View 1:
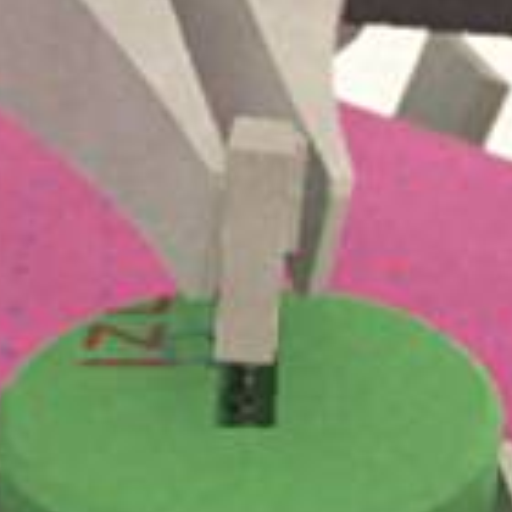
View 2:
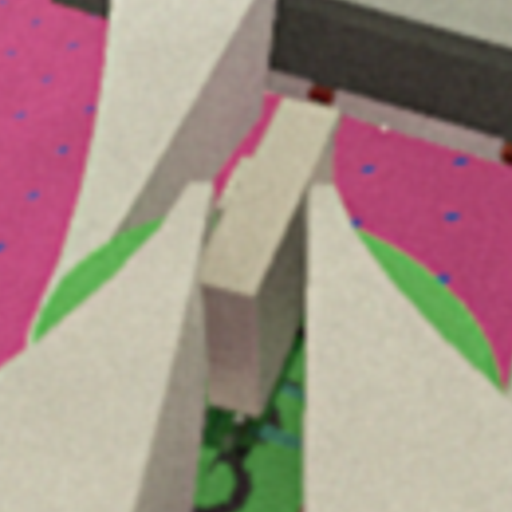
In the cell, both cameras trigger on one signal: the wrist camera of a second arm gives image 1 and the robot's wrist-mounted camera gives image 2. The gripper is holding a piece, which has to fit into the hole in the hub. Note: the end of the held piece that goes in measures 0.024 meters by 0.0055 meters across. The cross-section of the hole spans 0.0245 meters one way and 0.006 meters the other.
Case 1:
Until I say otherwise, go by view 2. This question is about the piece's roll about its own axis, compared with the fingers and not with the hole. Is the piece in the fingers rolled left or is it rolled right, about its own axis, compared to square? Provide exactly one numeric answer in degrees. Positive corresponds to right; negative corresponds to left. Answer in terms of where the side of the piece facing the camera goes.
-18
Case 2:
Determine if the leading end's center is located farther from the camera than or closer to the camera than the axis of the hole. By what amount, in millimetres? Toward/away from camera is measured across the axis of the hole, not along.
Farther, 2 mm
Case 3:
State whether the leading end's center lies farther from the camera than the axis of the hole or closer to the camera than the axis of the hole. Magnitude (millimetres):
Farther, 2 mm
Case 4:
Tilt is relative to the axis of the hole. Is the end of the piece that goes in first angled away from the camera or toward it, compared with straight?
away
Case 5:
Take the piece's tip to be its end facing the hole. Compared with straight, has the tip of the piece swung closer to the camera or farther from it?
farther
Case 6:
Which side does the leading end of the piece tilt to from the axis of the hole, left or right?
Right
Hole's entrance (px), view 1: (249, 367)
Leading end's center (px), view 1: (246, 326)
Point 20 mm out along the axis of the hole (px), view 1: (245, 184)
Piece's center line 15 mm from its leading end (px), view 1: (259, 178)
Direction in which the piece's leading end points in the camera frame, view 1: [-0.10, 0.95, 0.30]
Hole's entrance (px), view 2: (260, 369)
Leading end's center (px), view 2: (274, 319)
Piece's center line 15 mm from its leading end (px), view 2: (271, 220)
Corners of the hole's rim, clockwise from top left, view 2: (273, 290), (322, 307), (246, 461), (190, 440)
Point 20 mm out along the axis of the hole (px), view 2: (287, 221)
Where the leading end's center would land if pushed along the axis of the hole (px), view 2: (267, 358)
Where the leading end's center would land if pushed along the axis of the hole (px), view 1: (248, 375)
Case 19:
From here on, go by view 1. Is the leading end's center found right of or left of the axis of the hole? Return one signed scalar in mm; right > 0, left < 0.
0
